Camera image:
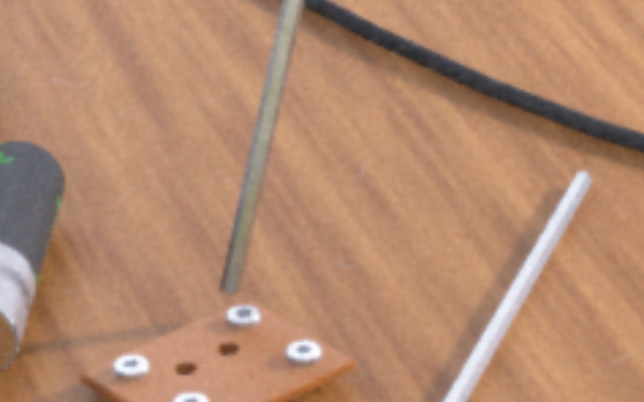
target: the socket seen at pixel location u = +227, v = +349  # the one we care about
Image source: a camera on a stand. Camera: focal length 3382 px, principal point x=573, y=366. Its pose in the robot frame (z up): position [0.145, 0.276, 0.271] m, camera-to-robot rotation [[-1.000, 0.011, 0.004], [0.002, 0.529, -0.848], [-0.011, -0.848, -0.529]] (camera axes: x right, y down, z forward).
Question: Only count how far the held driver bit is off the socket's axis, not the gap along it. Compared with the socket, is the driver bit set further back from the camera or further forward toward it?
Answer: Further back
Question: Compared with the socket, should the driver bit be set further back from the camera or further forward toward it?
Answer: Further forward
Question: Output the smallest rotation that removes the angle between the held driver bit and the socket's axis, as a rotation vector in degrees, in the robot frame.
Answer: [-14, 14, 0]
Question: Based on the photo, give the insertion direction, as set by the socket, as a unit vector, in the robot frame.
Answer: [0.00, 0.00, -1.00]
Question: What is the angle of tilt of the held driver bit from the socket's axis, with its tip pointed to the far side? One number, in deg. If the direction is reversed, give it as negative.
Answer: -12.8
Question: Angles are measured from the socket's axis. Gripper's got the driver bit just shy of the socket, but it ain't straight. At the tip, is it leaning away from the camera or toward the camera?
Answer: Toward
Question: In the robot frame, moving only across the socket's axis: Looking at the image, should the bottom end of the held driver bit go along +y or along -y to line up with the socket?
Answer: +y
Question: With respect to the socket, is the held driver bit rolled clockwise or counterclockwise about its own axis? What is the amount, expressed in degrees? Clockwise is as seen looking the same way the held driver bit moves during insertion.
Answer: Unclear from this view: probably between 38.0° clockwise and 20.0° counterclockwise. I'd look again from closer, or from another side.
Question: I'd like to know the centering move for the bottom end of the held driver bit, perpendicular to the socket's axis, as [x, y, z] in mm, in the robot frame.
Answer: [-1.1, 16.0, 0.0]
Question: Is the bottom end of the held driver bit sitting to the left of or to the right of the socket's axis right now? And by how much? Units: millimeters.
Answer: right, 1 mm
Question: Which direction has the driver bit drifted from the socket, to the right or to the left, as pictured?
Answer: It has drifted to the right.
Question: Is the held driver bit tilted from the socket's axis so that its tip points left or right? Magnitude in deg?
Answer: left, 16.0°
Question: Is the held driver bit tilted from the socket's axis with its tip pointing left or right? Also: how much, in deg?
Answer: left, 16.0°
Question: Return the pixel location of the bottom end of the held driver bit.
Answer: x=229, y=291
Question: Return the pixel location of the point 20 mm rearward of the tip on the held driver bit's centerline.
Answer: x=256, y=169
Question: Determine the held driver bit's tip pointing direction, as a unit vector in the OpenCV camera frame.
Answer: [-0.24, 0.93, 0.29]
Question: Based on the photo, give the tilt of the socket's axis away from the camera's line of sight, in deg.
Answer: 58.6°
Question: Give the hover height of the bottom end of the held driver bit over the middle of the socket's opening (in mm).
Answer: 1 mm
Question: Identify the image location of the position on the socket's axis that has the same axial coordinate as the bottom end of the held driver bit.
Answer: x=227, y=345
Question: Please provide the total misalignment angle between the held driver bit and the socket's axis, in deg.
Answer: 20.4°
